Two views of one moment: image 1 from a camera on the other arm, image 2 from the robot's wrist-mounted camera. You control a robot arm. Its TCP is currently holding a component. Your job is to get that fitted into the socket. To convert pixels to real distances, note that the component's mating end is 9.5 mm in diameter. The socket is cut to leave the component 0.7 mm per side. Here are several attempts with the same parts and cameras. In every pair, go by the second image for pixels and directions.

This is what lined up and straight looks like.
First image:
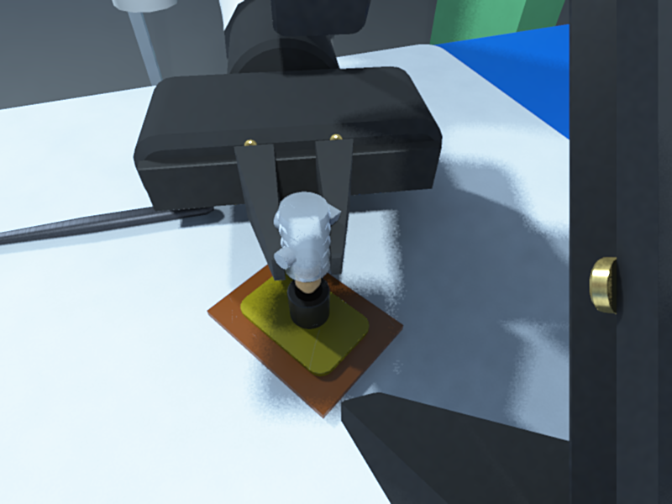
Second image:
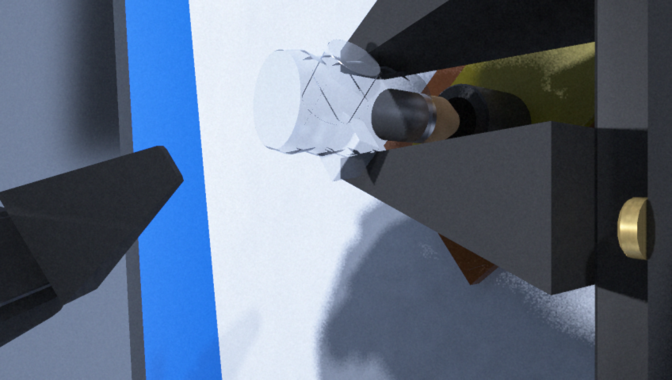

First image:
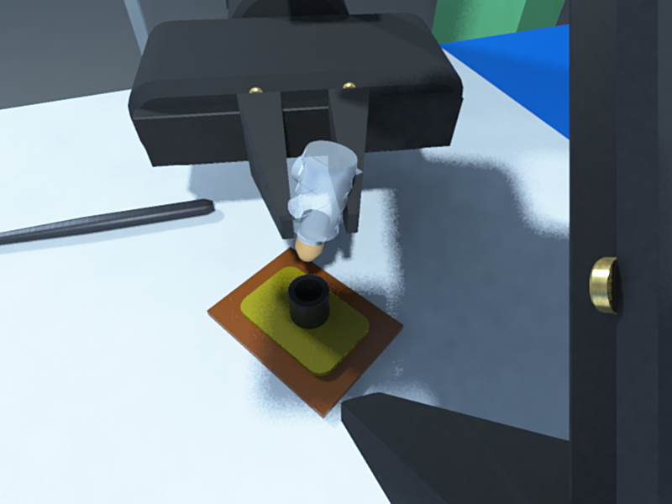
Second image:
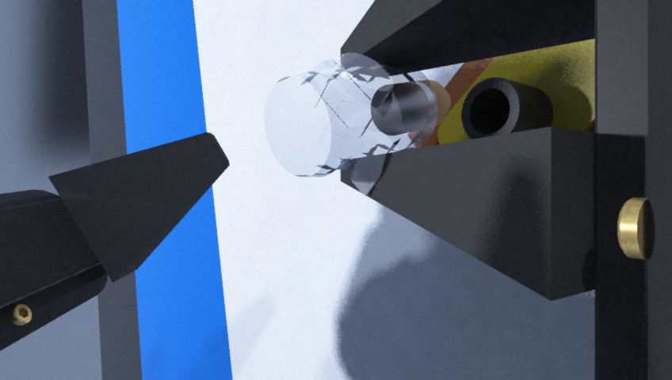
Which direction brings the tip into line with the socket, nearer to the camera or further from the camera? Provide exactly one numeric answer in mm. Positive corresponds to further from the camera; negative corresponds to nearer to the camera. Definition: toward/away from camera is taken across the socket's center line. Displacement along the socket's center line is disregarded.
0.4

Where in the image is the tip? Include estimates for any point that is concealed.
(439, 101)

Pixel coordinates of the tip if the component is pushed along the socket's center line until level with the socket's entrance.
(490, 111)

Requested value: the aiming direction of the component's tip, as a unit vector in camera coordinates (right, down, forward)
[0.69, -0.23, 0.68]

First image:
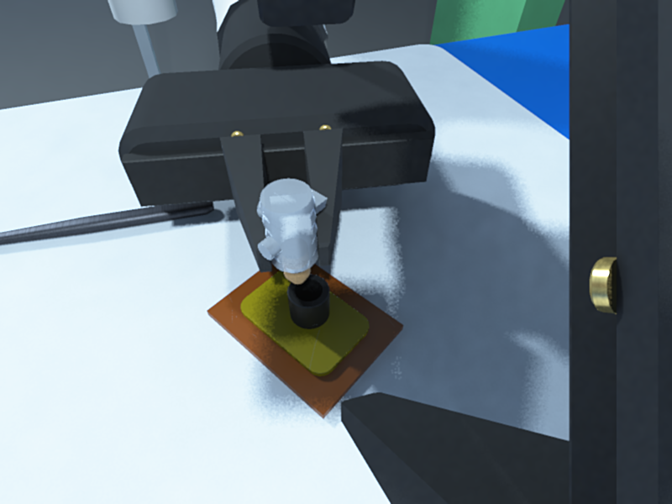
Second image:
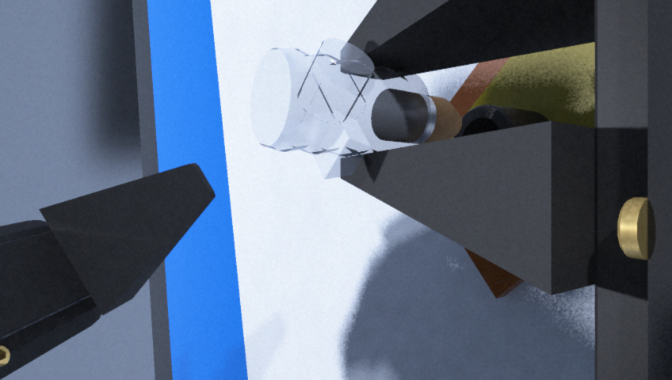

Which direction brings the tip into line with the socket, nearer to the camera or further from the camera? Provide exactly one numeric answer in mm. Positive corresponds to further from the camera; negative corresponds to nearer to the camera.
-1.0

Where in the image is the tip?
(452, 123)

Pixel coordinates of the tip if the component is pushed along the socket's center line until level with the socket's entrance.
(479, 126)

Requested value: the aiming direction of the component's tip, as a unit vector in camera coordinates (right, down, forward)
[0.84, 0.02, 0.53]

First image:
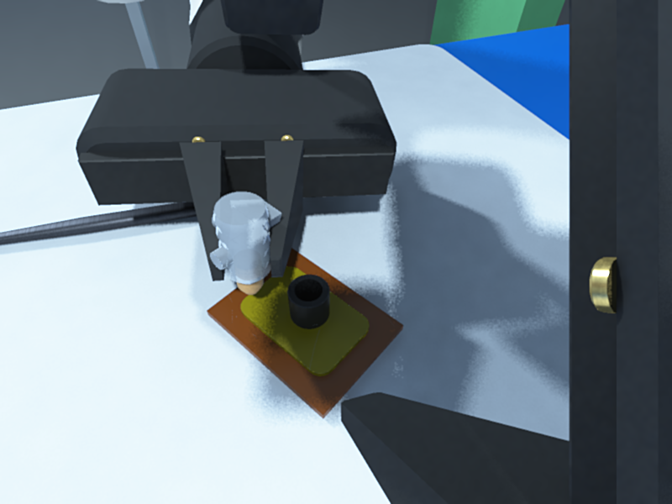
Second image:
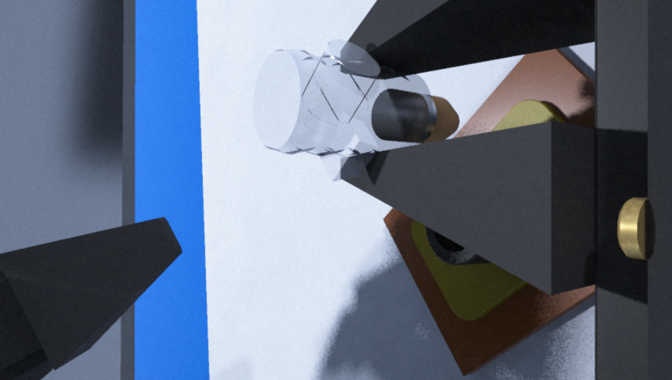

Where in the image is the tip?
(449, 122)

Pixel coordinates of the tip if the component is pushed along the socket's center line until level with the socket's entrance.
(459, 124)

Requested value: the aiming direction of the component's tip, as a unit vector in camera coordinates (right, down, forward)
[0.81, 0.00, 0.58]

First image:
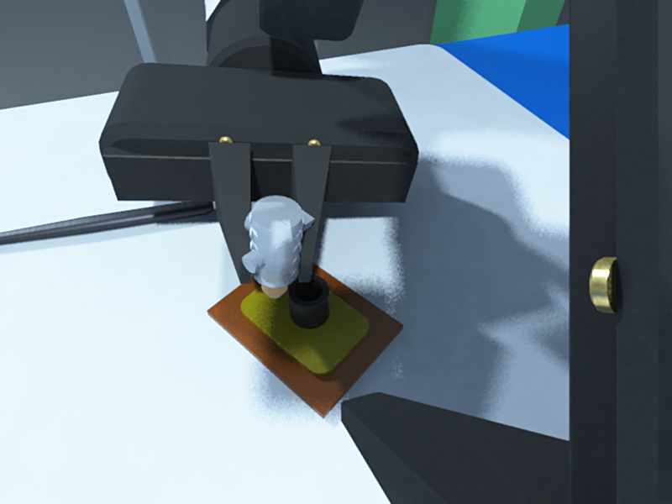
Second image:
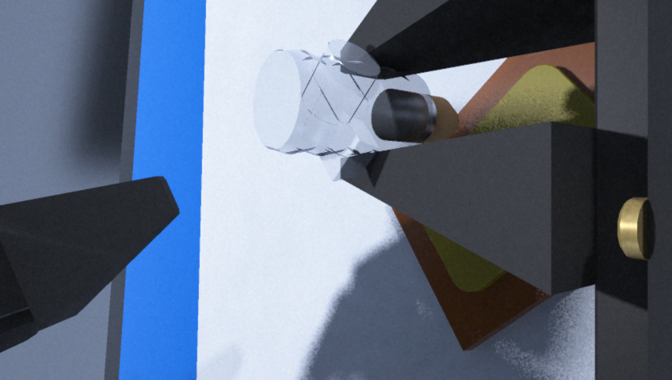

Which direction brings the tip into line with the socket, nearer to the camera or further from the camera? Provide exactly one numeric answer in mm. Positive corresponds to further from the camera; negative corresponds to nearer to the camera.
-4.9

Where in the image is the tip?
(449, 122)

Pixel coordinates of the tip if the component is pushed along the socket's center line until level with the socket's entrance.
(458, 125)

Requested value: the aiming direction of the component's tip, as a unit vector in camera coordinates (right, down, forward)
[0.81, 0.00, 0.58]
